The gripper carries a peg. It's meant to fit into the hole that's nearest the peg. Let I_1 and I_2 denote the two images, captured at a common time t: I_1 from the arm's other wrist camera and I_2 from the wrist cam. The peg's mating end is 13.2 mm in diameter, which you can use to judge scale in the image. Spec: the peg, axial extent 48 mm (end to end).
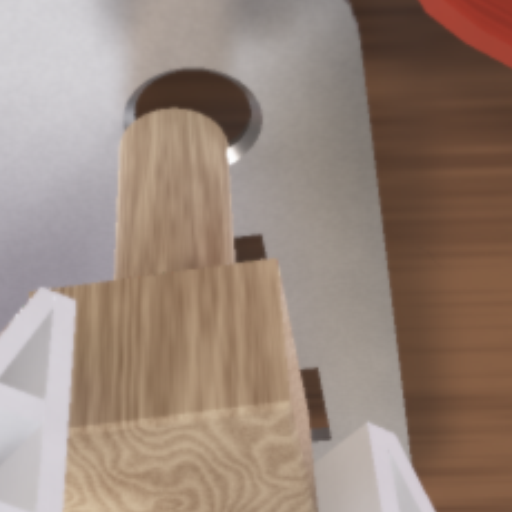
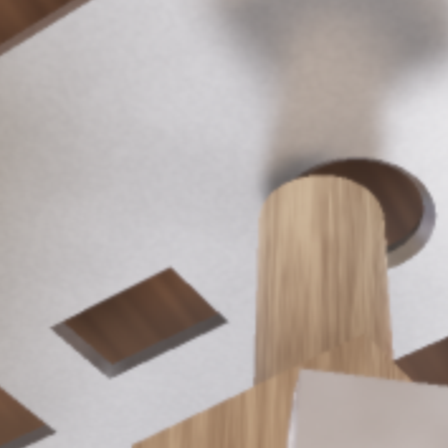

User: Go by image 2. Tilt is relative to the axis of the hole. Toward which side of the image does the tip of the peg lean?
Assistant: Left

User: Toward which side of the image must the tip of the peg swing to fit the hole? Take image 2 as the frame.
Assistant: Right

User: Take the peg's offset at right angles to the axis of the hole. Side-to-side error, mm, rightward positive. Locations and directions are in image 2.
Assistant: -3.8 mm

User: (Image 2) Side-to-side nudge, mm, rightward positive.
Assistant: 3.8 mm

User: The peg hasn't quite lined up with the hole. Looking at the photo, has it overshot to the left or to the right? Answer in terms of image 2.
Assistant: It has overshot to the left.

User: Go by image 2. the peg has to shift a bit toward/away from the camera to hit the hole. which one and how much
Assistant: away, 0.8 mm

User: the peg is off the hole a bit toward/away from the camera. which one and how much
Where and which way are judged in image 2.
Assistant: toward, 0.8 mm

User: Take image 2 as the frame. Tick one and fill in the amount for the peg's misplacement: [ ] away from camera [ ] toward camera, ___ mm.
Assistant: Toward camera, 0.8 mm
